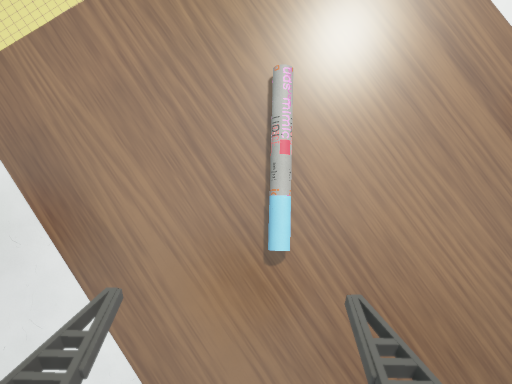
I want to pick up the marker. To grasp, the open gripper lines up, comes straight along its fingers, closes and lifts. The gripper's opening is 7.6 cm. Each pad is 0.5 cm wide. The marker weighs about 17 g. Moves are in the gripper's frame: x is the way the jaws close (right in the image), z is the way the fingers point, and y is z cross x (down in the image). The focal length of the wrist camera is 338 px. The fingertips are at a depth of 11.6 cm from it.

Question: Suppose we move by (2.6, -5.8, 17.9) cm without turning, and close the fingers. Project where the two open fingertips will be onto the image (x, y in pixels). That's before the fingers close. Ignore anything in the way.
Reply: (232, 49) and (337, 54)

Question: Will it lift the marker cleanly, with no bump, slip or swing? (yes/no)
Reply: no

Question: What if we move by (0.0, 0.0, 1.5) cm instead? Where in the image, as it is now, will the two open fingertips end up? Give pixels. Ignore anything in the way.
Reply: (136, 263) and (336, 270)

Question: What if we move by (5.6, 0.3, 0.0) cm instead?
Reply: (286, 303) and (502, 309)

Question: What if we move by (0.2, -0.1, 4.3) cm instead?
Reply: (159, 220) and (327, 225)
